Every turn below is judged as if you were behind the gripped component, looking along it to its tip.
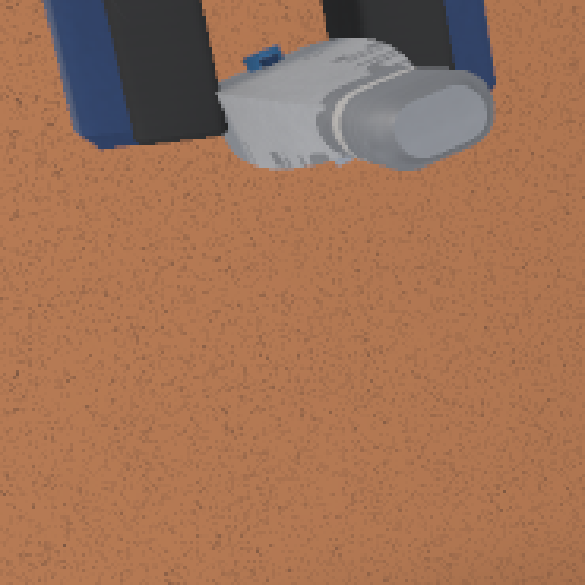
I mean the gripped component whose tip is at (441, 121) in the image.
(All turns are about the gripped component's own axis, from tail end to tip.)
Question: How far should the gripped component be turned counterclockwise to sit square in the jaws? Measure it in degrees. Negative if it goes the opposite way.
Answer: 15
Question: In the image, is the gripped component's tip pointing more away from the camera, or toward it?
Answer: Toward
